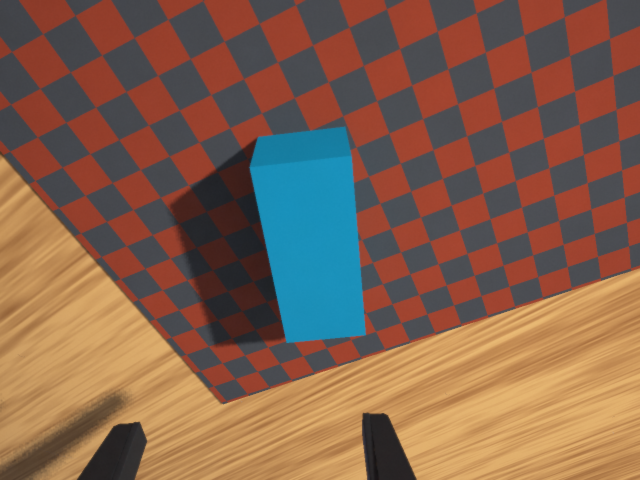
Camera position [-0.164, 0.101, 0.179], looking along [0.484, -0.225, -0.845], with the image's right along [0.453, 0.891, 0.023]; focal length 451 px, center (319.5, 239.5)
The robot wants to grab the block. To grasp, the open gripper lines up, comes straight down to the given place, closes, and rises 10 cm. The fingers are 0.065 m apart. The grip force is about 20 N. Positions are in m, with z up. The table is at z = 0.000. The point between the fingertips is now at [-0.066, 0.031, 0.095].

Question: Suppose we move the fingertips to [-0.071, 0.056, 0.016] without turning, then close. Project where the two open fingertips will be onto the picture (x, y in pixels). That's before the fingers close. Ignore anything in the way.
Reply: [240, 242] and [392, 236]

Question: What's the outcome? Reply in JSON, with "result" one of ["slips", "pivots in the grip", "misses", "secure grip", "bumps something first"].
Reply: {"result": "secure grip"}
